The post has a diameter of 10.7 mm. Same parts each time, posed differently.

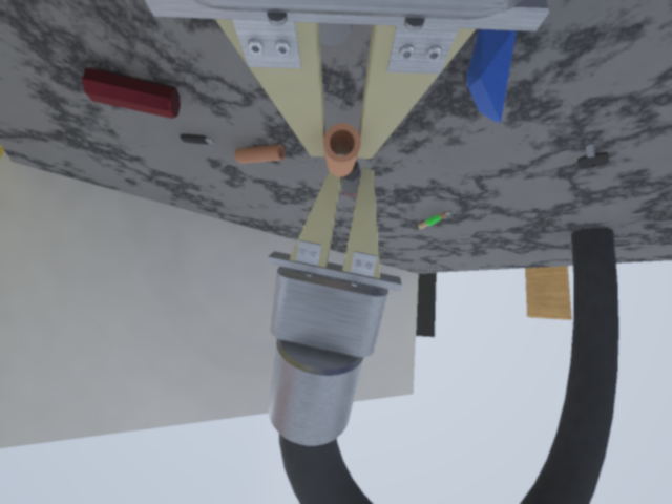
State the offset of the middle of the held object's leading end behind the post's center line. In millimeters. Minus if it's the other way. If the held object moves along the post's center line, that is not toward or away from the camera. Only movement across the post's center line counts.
0.5

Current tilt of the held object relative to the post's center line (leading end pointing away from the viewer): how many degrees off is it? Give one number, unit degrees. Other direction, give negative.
13

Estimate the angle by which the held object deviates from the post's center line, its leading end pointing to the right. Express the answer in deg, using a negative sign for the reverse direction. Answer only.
-2

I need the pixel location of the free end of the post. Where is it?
(351, 164)

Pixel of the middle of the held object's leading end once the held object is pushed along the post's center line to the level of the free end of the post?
(340, 164)

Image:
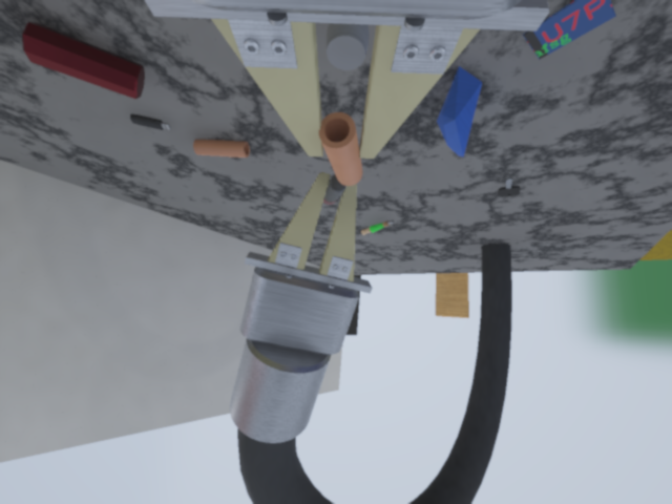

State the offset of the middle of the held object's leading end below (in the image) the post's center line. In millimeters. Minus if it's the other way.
3.8

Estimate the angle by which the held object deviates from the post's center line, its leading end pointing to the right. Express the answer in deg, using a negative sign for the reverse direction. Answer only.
20

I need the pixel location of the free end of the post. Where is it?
(342, 177)

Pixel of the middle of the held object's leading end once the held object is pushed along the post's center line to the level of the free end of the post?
(342, 182)

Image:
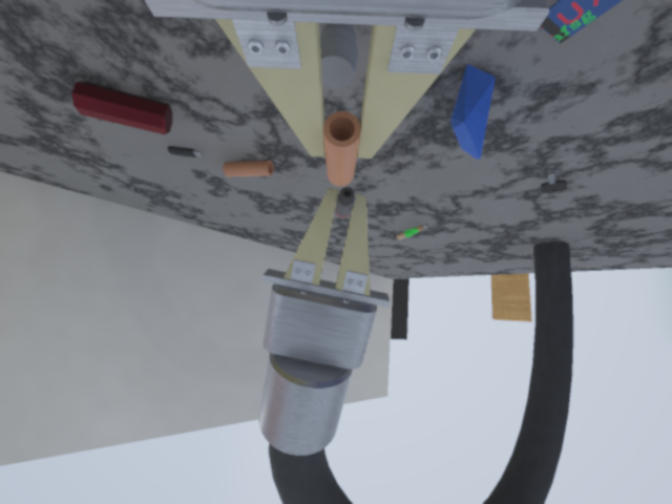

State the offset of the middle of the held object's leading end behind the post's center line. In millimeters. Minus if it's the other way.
5.7

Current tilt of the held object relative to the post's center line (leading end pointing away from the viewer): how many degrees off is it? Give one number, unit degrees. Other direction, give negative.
1

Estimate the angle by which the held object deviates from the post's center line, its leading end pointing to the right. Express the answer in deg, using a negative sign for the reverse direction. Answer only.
2

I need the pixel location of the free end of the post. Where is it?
(347, 192)

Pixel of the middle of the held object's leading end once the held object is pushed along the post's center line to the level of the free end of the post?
(339, 182)

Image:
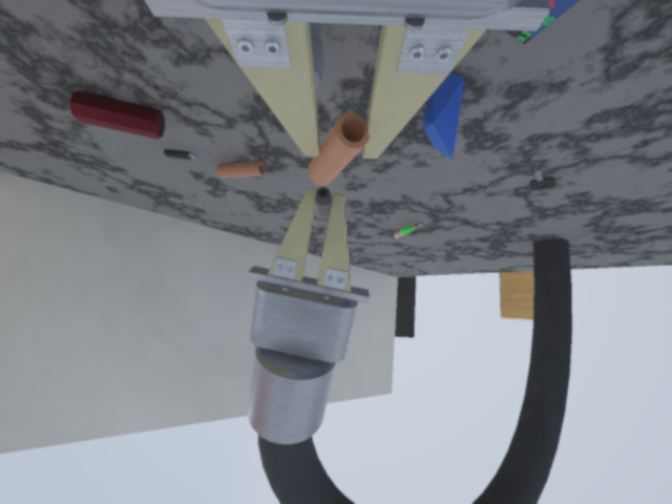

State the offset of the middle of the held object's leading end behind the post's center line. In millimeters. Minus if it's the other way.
4.4

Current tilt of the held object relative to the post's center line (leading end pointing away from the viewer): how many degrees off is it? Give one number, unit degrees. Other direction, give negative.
3

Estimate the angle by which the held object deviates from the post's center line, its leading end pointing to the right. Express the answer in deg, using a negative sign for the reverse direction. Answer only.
-18

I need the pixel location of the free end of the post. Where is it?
(322, 192)

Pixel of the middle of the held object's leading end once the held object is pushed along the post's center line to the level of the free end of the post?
(323, 186)

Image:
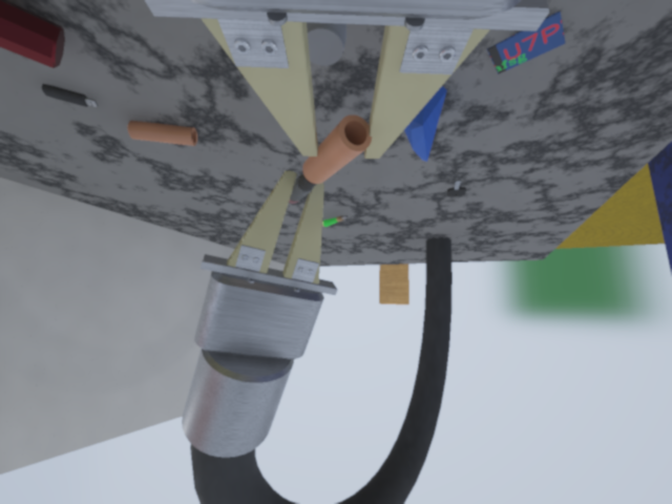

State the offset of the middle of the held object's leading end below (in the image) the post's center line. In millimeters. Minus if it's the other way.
-0.9

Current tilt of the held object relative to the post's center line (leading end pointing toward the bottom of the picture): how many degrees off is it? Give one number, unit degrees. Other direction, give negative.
0

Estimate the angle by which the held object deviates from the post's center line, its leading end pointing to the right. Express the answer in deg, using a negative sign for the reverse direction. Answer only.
0

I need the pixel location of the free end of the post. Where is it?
(311, 177)

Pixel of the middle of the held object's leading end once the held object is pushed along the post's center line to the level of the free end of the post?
(309, 176)

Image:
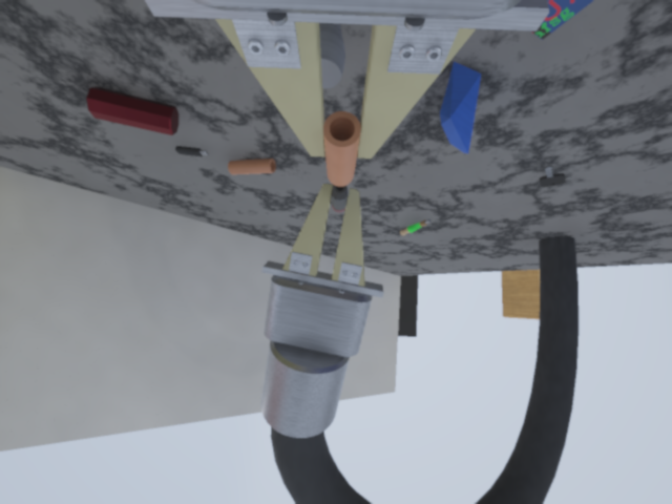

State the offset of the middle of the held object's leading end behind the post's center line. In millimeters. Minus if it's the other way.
0.0

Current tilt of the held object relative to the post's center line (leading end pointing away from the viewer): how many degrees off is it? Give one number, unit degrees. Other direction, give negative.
0

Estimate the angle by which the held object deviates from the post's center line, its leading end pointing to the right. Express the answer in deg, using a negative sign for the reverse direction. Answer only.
0

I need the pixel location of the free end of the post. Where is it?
(340, 187)

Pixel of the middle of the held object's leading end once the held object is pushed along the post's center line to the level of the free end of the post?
(340, 187)

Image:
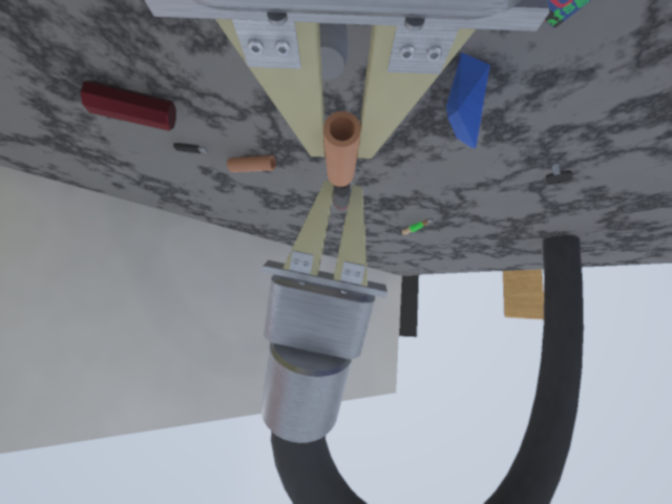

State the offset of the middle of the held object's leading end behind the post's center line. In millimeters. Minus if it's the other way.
-0.3

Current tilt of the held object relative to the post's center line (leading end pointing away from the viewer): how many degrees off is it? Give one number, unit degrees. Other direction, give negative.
0

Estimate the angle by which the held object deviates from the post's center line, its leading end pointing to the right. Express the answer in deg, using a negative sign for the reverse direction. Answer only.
0

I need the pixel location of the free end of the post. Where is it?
(342, 183)

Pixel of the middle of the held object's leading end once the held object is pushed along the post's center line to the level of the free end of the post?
(340, 183)

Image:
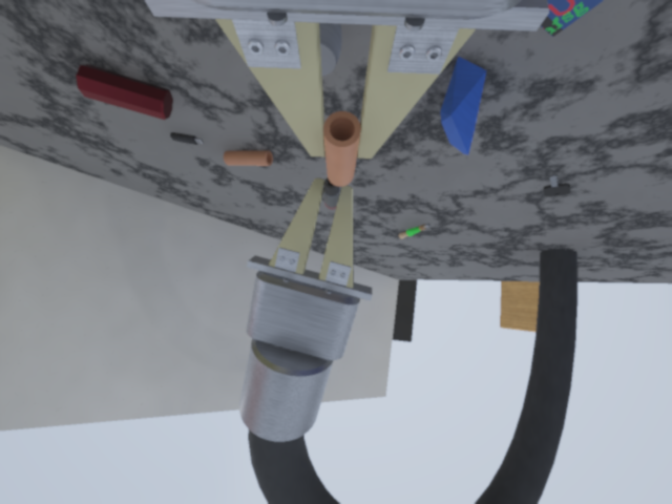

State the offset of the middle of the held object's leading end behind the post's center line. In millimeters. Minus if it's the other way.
-0.1

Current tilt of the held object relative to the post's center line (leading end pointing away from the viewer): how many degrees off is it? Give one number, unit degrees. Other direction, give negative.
0

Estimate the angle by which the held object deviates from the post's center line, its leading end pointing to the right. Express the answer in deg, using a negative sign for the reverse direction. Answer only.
0

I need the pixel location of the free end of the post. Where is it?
(331, 182)

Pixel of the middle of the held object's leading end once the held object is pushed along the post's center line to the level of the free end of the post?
(340, 182)
